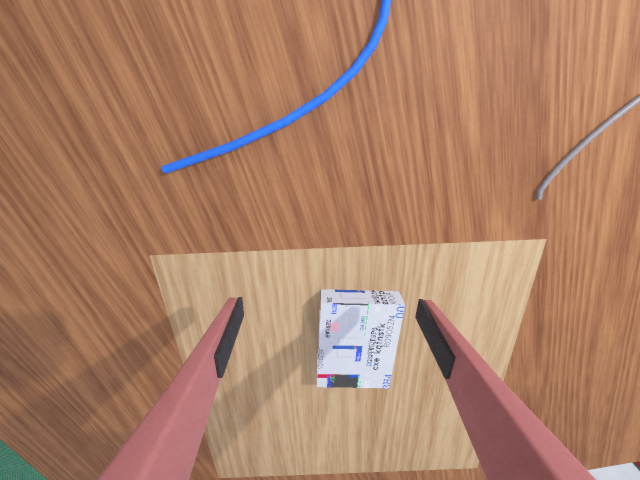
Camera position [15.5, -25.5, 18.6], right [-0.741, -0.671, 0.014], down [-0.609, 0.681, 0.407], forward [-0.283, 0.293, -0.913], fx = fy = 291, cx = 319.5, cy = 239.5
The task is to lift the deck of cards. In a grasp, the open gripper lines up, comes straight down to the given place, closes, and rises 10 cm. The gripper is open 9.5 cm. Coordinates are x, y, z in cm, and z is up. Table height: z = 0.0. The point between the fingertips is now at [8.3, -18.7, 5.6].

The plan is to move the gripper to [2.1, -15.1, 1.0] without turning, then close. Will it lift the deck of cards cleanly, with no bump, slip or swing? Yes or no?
Yes

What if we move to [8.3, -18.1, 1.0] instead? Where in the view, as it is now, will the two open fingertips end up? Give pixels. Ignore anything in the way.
[253, 270] and [389, 272]

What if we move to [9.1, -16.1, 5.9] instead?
[202, 330] and [373, 332]

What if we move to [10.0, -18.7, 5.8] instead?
[215, 290] and [396, 292]

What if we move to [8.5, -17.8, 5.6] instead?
[230, 314] and [401, 316]
